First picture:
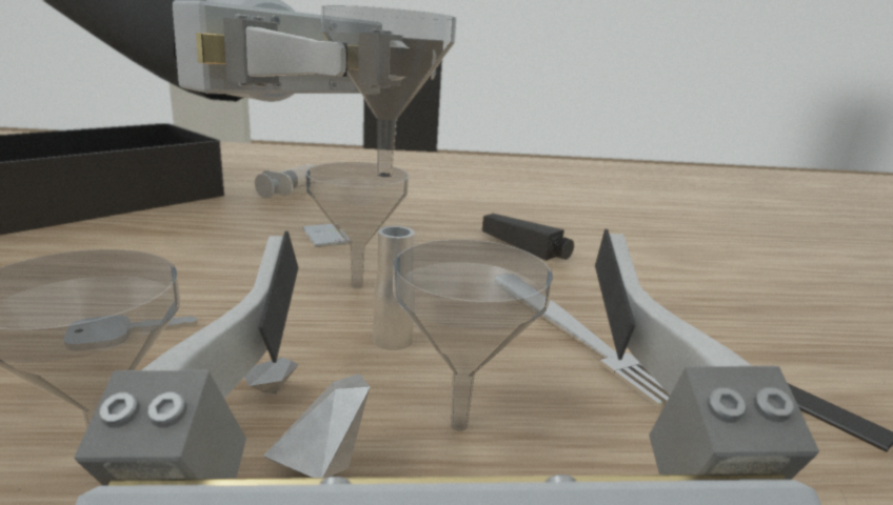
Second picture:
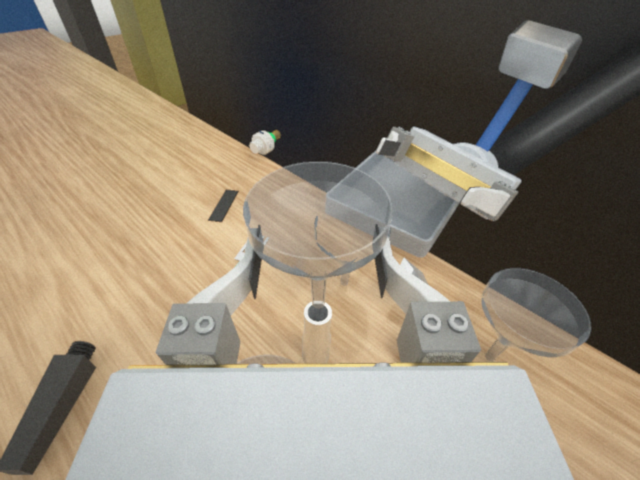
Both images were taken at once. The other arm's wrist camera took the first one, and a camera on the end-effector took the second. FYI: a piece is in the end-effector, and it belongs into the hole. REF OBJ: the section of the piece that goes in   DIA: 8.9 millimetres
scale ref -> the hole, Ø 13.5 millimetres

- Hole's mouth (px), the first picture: [396, 231]
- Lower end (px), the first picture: [384, 175]
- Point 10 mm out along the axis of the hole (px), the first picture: [397, 211]
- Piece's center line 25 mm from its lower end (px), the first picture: [386, 121]
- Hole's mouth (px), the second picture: [318, 312]
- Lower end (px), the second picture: [318, 302]
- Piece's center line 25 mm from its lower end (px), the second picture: [318, 275]
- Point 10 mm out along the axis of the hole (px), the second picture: [318, 303]
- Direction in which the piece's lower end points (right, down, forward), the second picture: [0.00, 0.69, 0.72]
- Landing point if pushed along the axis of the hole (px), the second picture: [317, 326]
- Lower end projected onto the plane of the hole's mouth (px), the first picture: [383, 226]
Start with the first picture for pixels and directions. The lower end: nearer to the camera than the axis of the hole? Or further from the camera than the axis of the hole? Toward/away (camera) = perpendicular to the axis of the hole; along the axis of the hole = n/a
Further
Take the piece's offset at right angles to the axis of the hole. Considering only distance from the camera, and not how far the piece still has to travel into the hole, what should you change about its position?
Move it closer to the camera
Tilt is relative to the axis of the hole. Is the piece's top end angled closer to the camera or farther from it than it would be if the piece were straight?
It's angled farther from the camera.
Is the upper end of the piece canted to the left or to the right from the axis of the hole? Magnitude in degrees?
1 degree right
